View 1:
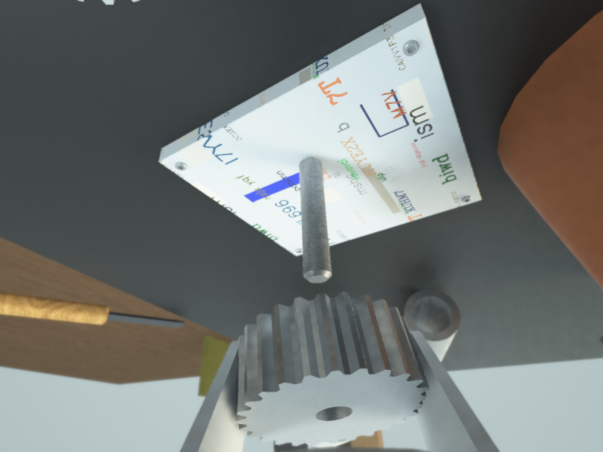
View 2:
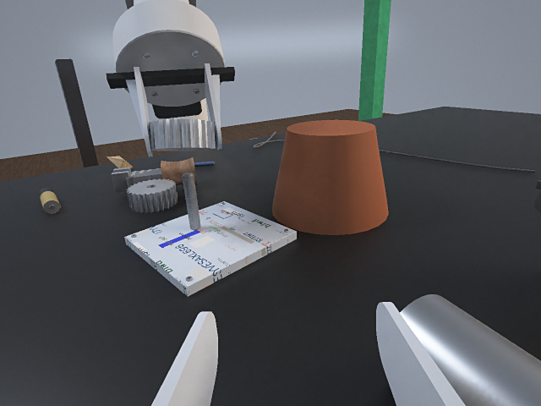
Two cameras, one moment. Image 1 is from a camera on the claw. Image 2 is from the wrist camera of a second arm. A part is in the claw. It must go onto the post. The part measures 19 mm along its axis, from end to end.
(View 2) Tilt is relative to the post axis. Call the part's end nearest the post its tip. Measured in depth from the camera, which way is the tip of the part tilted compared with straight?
Toward the camera
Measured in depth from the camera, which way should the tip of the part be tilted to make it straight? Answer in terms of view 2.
Away from the camera
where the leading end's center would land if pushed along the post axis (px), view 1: [318, 280]
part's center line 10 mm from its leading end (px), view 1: [328, 378]
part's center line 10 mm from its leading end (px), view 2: [183, 135]
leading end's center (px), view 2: [184, 149]
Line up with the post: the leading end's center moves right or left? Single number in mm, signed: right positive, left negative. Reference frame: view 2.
0
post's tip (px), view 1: [317, 279]
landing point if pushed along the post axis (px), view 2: [187, 173]
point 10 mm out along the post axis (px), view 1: [319, 311]
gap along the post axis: 19 mm
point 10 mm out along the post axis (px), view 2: [185, 160]
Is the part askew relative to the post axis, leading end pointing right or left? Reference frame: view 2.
left
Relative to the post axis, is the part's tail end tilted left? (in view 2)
no
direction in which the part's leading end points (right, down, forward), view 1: [-0.10, -0.68, 0.72]
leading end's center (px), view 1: [322, 342]
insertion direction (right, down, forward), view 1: [-0.03, -0.86, 0.51]
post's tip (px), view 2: [187, 173]
